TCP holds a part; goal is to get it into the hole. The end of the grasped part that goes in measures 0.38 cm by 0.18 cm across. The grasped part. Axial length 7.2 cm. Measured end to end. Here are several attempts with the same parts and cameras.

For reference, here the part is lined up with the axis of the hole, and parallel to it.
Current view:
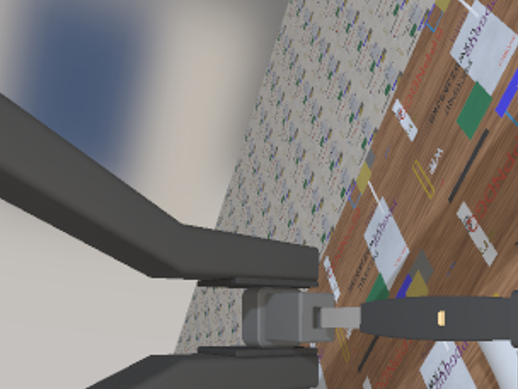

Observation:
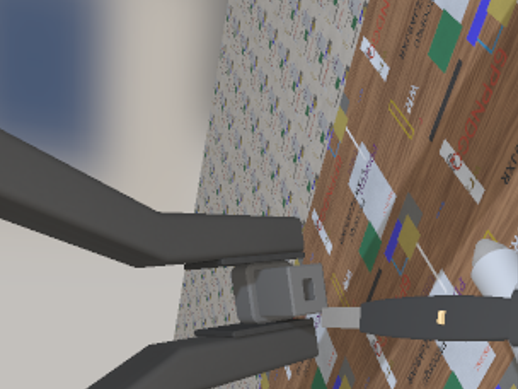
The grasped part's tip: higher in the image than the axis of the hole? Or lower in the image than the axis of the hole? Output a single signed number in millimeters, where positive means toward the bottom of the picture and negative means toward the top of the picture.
5.7
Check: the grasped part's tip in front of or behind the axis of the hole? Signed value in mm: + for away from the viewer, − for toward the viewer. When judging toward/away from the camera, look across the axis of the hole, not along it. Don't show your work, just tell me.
1.1
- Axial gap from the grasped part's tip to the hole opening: 4.0 mm

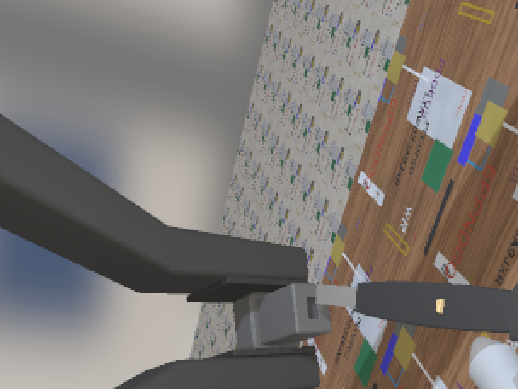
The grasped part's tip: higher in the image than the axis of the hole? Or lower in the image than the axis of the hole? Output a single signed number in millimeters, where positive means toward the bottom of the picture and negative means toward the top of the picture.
-2.0
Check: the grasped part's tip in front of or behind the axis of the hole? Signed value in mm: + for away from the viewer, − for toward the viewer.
0.8
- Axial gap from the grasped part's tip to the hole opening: 2.9 mm

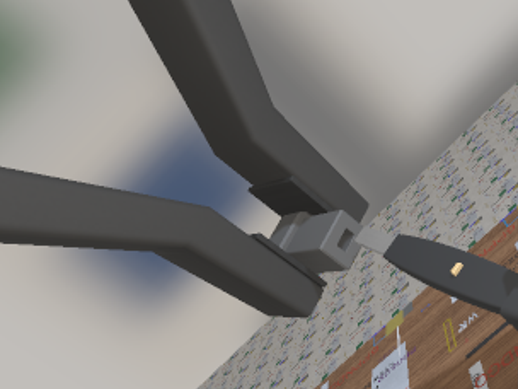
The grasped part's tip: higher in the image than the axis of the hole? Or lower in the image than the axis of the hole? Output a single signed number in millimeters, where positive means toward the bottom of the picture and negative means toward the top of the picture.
-0.3
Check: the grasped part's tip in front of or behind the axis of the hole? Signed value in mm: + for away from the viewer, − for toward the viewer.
1.9
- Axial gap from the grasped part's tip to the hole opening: 3.3 mm

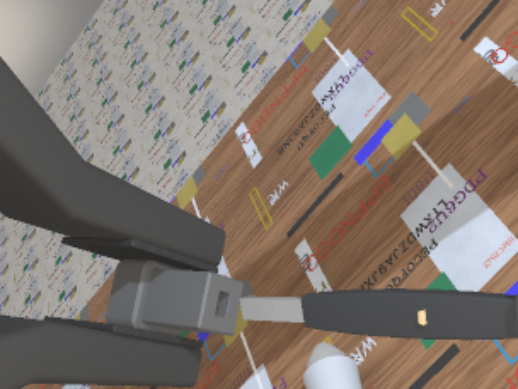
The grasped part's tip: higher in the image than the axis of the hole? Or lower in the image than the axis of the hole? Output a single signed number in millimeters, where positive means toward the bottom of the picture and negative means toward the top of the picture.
0.3
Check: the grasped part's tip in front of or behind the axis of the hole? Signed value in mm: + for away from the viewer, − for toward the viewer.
1.4
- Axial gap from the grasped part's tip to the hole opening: 3.9 mm

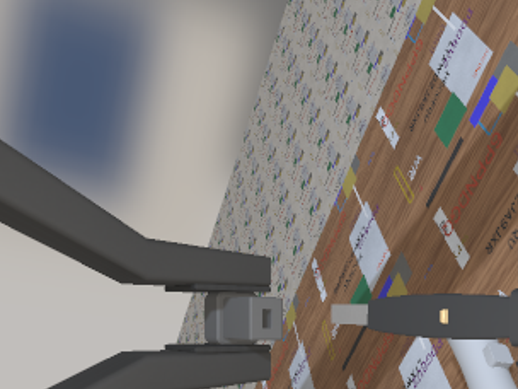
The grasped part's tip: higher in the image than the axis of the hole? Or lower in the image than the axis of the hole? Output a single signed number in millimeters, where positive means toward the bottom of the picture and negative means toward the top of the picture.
-1.1
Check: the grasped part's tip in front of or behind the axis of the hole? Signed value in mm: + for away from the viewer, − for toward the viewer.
1.0
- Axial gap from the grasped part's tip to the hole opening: 27.9 mm

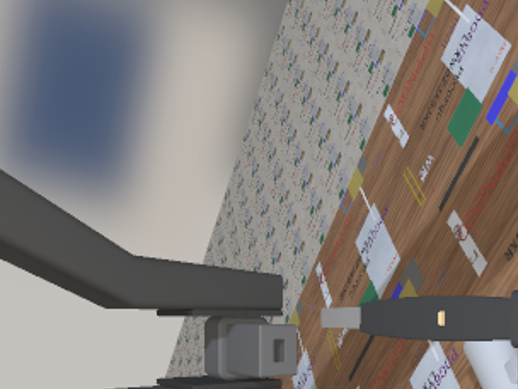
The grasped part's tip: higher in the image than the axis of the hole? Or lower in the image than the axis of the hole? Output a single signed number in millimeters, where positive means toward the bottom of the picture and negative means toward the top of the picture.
-6.9
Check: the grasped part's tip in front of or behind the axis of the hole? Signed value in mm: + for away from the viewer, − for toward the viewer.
7.9
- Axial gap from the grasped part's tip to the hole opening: 3.0 mm

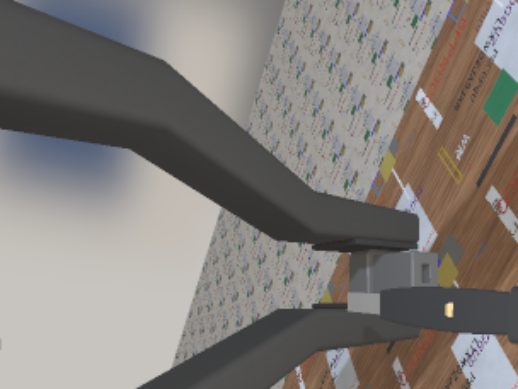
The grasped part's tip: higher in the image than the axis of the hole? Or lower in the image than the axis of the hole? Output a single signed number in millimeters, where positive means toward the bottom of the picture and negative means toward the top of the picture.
5.2
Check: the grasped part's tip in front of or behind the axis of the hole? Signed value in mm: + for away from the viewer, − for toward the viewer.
-22.1
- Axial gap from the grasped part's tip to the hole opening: 2.2 mm
